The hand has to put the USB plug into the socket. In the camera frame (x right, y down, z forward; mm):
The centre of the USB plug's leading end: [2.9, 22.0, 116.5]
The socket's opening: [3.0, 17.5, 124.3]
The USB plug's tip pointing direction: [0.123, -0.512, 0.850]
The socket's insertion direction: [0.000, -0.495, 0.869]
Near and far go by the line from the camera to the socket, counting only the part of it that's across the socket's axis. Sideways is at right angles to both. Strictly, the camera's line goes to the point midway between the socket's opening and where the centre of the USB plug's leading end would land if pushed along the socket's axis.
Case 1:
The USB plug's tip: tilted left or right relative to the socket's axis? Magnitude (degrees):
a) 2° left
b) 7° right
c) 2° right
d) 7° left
b
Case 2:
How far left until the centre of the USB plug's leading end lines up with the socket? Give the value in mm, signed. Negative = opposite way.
-0.1
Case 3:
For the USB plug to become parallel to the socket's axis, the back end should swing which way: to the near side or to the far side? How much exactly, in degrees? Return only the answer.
Near side, 1°
